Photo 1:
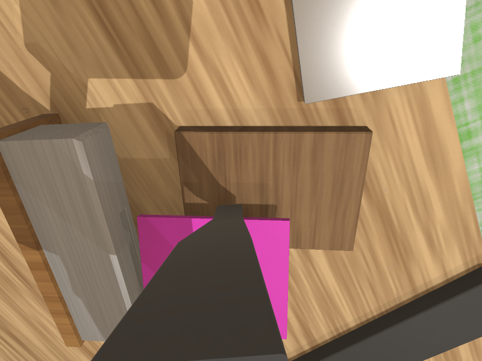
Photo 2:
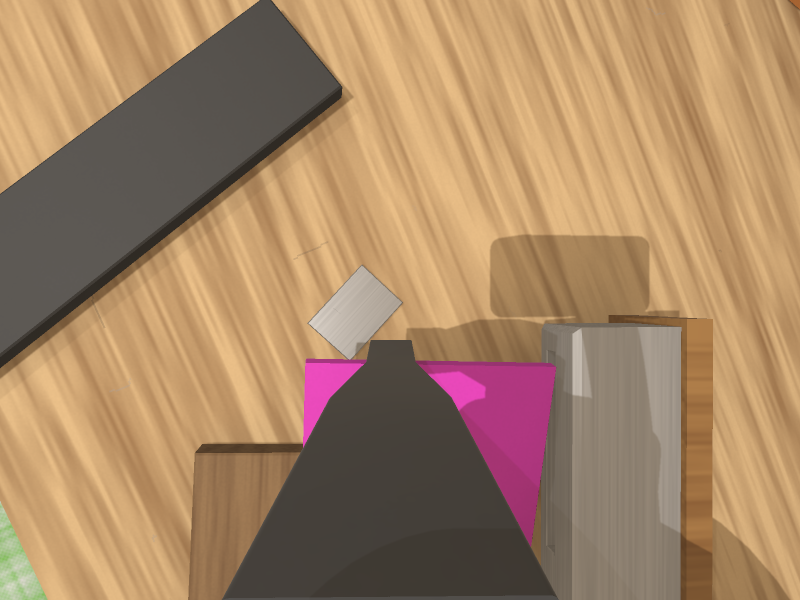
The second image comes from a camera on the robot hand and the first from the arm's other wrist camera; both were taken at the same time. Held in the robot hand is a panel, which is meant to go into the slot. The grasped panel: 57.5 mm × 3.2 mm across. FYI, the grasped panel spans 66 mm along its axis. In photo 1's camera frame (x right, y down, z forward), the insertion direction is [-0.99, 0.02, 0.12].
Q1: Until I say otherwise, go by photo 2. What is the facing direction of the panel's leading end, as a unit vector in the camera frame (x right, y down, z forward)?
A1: [0.99, 0.04, 0.15]

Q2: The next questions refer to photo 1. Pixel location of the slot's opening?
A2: [137, 263]

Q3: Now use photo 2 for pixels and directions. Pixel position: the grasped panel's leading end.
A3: [540, 460]

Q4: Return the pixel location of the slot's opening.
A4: [550, 450]

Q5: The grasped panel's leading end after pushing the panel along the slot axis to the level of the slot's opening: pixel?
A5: [562, 459]

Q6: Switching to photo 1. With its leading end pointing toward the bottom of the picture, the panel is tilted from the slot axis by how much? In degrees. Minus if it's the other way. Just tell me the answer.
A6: -1

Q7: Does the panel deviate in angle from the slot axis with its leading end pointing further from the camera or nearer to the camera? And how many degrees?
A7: nearer, 1°

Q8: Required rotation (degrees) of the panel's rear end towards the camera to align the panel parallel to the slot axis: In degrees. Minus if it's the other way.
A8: 1

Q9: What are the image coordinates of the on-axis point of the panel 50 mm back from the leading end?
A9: [251, 279]

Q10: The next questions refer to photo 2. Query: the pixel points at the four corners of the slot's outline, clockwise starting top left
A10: [546, 350], [554, 352], [554, 554], [546, 545]

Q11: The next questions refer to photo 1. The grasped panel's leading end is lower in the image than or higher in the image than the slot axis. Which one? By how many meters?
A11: lower, 0.0050 m

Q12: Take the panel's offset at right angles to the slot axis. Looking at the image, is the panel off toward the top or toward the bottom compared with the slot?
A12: It's off toward the bottom of the image.

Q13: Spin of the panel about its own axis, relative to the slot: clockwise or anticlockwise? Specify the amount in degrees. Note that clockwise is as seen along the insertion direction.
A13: clockwise, 12°

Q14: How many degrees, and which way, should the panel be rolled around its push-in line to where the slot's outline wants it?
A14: 12° counterclockwise.

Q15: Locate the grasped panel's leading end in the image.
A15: [143, 274]

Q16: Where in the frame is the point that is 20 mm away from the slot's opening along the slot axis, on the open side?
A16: [176, 263]

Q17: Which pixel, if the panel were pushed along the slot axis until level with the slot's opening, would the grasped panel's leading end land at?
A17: [130, 273]

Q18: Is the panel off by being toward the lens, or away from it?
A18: Toward the lens, 5.8 mm.

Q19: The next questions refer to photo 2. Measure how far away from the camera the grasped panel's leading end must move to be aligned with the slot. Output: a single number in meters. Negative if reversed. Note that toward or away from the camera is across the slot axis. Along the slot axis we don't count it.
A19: 0.0072

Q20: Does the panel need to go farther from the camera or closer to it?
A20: Farther from the camera, by 7.2 mm.
